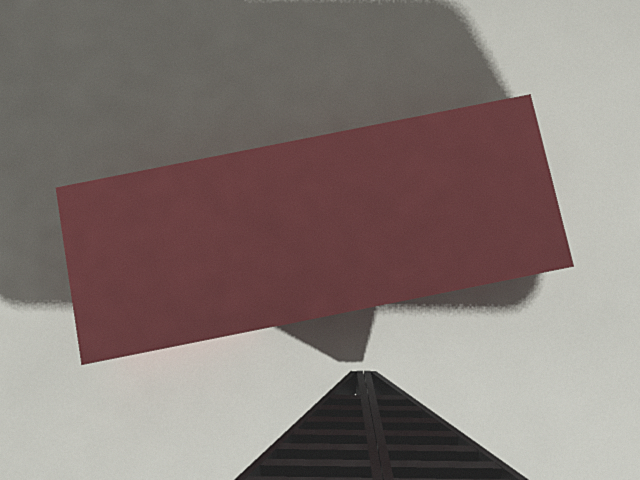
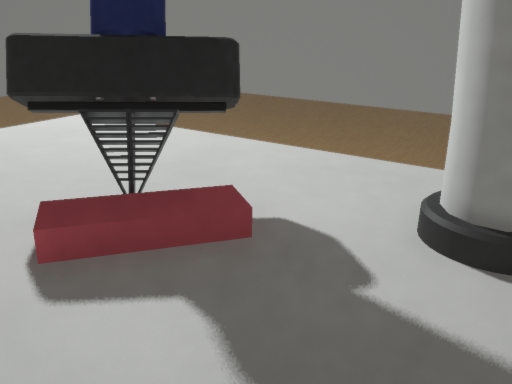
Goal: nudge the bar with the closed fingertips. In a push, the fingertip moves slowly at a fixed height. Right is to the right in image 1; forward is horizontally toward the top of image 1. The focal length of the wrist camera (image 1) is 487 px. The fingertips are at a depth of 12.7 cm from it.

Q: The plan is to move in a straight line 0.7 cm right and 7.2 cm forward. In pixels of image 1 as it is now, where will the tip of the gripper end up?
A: (387, 113)

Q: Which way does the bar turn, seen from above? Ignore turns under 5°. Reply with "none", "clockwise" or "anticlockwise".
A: anticlockwise

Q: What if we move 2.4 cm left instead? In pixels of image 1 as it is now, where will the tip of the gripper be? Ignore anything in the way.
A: (271, 381)

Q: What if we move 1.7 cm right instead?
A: (427, 382)
